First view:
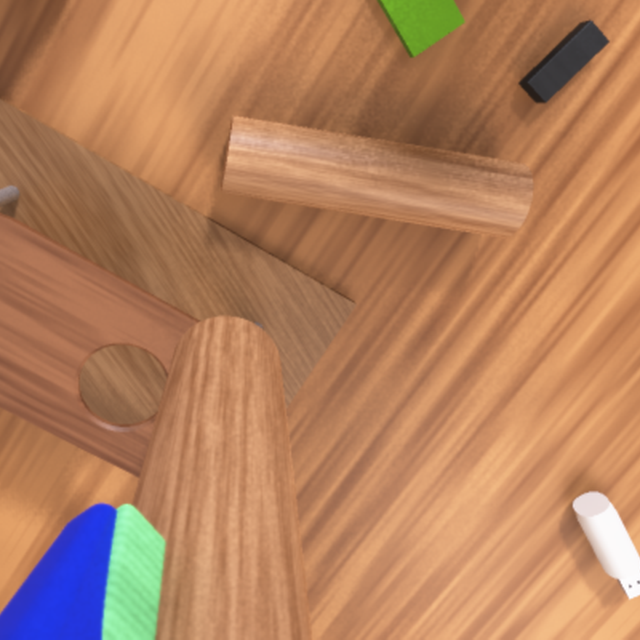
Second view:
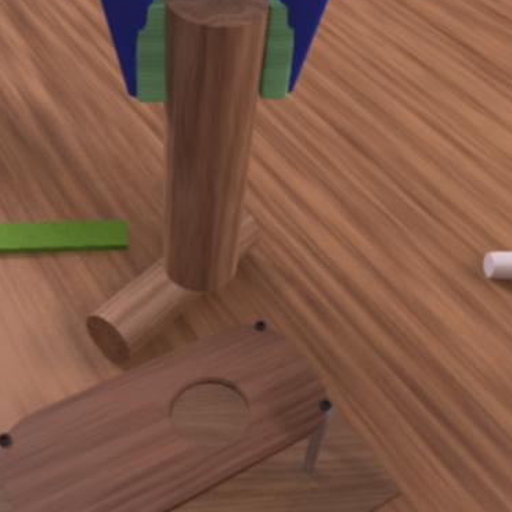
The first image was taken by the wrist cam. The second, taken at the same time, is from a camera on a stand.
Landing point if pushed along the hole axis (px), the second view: (197, 327)
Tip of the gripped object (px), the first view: (226, 366)
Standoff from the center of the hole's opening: 33 mm
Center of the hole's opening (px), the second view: (210, 410)
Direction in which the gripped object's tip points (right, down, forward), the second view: [-0.11, 0.63, 0.77]
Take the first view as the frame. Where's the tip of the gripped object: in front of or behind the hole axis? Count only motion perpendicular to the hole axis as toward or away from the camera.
In front
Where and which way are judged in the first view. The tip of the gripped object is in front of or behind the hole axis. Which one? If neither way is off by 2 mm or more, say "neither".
In front
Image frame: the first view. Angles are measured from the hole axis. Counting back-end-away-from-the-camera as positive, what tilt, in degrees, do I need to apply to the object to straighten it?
-3.0 degrees
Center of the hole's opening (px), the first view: (122, 388)
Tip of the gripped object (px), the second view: (200, 263)
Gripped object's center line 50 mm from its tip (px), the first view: (213, 528)
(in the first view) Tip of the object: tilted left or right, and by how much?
Right by 2.7°
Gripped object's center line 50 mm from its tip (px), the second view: (207, 142)
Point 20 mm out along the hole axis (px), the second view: (213, 373)
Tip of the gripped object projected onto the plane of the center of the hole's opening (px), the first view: (223, 316)
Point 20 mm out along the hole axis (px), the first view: (110, 424)
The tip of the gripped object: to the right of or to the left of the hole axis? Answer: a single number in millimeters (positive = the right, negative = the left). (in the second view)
-6
